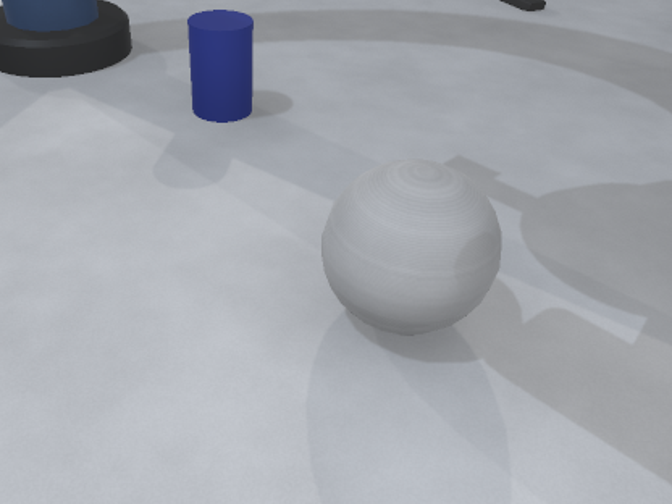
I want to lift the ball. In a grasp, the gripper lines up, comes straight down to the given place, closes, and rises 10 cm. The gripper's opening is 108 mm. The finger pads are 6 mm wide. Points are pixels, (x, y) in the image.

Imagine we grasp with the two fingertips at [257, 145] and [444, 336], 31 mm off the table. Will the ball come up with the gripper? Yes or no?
No
